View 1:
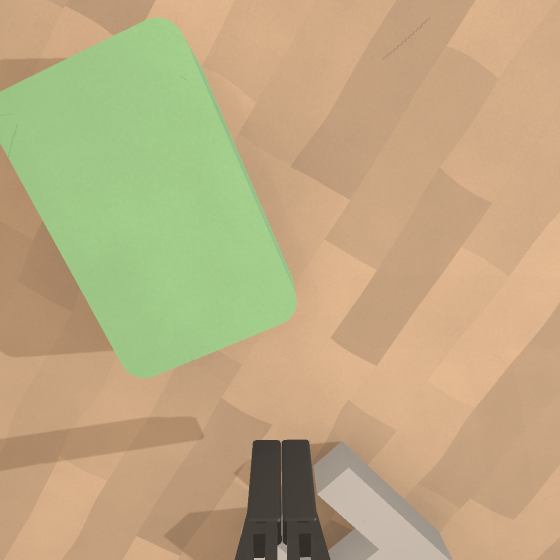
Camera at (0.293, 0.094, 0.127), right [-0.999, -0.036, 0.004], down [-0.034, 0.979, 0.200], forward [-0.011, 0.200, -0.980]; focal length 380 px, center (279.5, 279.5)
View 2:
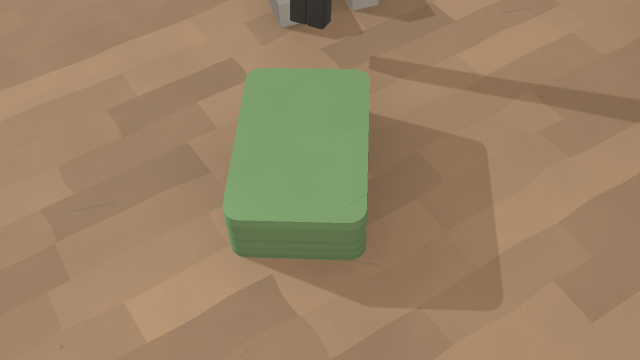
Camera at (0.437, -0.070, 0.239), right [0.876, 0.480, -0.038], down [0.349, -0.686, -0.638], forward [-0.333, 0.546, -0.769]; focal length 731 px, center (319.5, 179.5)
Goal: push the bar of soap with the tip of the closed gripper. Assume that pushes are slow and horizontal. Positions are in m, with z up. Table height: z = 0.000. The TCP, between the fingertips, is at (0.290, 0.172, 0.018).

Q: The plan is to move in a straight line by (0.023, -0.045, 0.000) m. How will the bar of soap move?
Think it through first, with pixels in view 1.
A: The push goes from (281, 450) to (208, 312).
In view 1, it goes mostly up.
The center of mass is at (163, 213). Projected to the push's height, it's at (157, 213).
The push's line passes through the center of mass.
Pushing up, through the center of mass, slides it with almost no turn.
Answer: It slides along with almost no turn.

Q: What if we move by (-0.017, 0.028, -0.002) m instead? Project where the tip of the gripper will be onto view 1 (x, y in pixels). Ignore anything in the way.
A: (328, 521)
